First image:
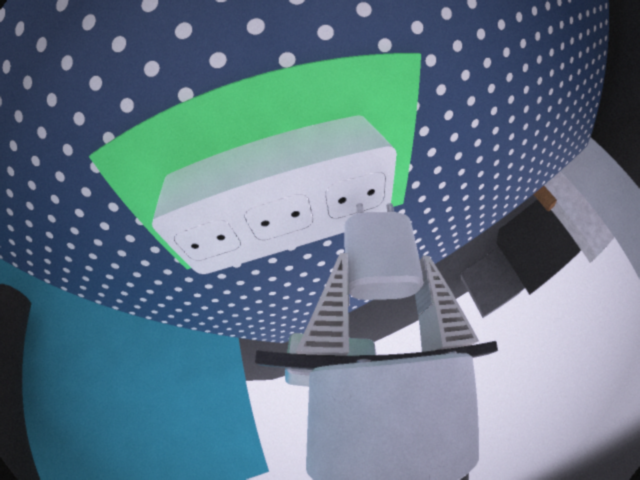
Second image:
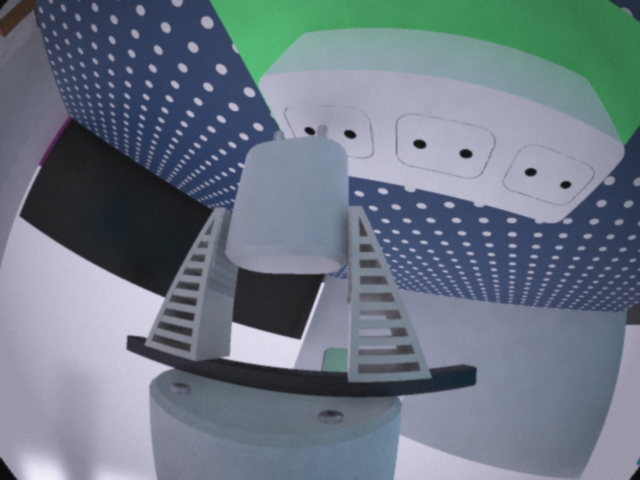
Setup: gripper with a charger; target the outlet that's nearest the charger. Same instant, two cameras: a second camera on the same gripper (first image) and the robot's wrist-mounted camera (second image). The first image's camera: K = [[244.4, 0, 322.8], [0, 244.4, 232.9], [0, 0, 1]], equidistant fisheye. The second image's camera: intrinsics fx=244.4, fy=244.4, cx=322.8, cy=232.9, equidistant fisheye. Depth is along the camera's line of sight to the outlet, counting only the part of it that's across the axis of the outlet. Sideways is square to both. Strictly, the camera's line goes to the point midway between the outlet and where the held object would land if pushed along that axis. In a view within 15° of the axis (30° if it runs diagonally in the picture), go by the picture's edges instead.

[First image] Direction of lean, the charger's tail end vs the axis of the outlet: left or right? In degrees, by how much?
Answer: left, 16 deg

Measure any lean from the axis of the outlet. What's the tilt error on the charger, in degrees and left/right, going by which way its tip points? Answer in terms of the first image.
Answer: 16° right

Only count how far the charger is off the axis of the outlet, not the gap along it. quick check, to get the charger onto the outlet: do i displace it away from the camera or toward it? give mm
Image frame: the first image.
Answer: toward the camera, 9.1 mm

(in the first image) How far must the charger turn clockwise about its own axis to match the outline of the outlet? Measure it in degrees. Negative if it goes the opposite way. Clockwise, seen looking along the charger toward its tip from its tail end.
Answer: -4

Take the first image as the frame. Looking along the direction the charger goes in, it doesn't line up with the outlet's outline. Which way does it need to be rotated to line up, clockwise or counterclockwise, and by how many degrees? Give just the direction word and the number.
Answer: counterclockwise 4

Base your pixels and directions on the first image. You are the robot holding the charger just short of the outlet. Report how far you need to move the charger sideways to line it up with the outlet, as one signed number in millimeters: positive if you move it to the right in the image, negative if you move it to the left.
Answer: -7.0 mm

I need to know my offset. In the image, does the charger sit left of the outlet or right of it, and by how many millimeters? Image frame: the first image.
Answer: Right of it, 7.0 mm

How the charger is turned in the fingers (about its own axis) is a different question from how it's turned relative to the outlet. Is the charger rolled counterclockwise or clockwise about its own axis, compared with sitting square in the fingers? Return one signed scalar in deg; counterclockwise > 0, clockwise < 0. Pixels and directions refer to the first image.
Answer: 6
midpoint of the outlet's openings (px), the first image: [356, 196]
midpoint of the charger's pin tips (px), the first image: [374, 204]
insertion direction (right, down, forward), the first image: [-0.28, -0.75, 0.60]
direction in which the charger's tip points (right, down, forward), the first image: [0.03, -0.80, 0.60]
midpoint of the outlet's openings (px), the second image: [329, 132]
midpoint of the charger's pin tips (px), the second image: [300, 130]
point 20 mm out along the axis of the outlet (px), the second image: [312, 167]
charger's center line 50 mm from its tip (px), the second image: [286, 241]
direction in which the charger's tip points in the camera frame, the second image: [0.04, -0.92, 0.39]
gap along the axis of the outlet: 5.5 mm
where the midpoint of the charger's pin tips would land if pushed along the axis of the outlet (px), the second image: [305, 121]
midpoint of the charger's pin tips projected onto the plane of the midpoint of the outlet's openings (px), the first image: [371, 198]
